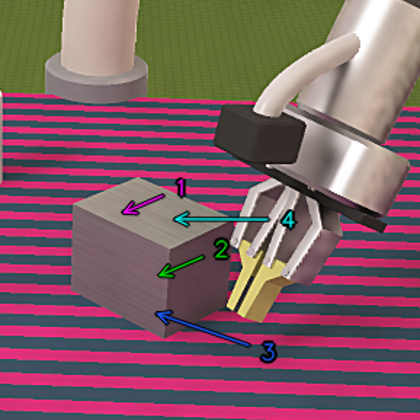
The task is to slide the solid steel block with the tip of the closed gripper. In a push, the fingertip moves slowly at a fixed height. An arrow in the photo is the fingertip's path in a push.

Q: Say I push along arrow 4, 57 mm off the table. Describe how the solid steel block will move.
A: It slides, and turns clockwise by about 10° (seen from above).
